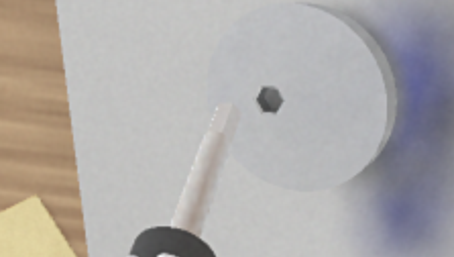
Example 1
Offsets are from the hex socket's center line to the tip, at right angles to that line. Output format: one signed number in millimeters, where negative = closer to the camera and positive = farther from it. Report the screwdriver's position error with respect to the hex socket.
1

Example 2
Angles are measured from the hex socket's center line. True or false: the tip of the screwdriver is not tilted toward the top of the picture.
False

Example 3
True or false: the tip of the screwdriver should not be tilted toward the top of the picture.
True

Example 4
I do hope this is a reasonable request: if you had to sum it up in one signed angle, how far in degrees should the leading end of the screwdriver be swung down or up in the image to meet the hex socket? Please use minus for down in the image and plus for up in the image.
-28°
